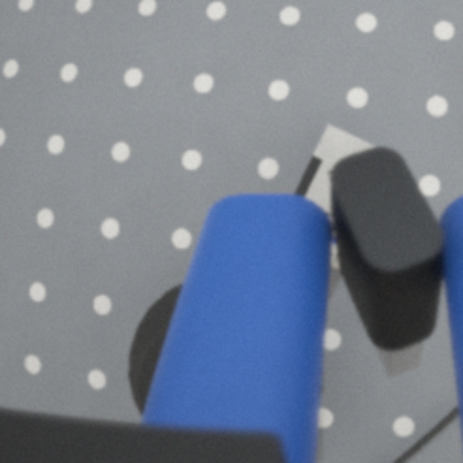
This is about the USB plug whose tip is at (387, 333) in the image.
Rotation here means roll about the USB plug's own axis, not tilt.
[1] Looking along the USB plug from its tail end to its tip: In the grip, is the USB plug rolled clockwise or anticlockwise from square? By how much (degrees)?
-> anticlockwise, 22 deg
